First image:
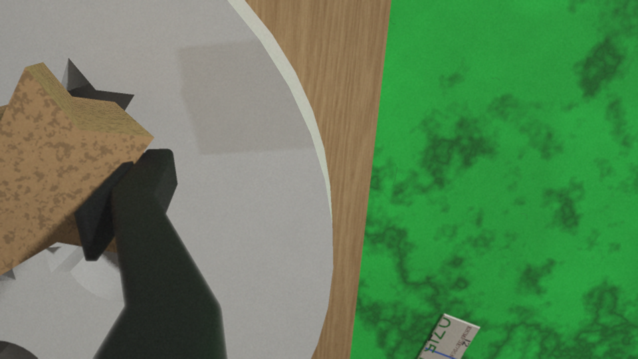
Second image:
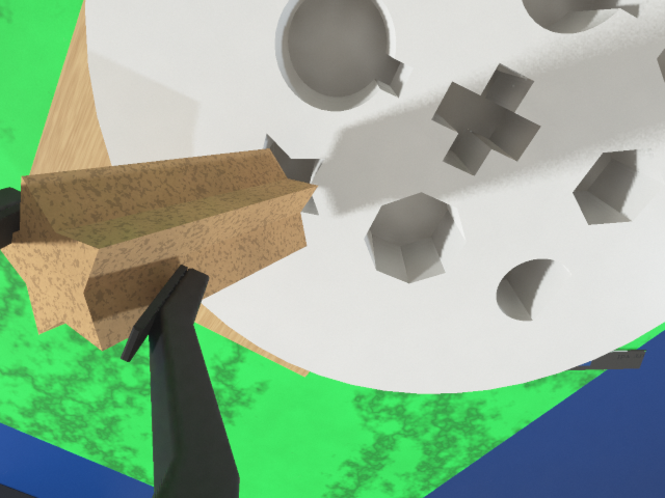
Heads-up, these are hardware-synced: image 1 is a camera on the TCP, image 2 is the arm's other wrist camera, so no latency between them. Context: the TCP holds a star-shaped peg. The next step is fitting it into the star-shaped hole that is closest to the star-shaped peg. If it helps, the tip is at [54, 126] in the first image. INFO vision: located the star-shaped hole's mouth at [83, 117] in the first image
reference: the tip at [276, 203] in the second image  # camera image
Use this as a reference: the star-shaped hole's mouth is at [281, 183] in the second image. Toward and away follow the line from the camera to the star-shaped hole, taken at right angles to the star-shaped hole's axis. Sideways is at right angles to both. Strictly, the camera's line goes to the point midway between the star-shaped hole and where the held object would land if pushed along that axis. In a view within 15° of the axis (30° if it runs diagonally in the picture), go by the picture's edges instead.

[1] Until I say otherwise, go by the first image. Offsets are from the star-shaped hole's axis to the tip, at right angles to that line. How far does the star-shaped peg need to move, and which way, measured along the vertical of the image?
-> 1.5 mm toward the bottom
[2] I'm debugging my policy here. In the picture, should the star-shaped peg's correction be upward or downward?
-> Downward
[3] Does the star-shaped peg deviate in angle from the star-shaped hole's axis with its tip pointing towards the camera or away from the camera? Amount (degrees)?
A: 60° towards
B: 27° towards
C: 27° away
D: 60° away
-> C
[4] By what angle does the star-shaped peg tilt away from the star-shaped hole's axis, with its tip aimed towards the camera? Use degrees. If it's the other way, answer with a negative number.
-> -27
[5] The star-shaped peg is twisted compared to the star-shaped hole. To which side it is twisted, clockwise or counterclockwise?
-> Clockwise
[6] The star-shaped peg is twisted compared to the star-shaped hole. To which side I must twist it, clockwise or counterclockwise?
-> Counterclockwise
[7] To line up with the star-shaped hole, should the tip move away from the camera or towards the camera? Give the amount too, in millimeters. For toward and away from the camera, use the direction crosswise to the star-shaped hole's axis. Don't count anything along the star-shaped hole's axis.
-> towards, 0.7 mm
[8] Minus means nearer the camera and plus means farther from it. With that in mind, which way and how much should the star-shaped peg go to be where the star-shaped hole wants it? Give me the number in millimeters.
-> -0.7 mm
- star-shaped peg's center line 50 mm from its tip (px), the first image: [50, 150]
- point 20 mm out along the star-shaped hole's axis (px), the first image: [56, 129]
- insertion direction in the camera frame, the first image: [0.00, -0.32, 0.95]
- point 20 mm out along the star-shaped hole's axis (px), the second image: [274, 200]
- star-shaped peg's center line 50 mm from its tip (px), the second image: [180, 232]
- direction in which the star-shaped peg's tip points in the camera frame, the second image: [0.46, -0.28, 0.84]
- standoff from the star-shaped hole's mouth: 19.0 mm
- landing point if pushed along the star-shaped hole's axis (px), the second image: [282, 187]
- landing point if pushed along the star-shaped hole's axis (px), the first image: [79, 114]
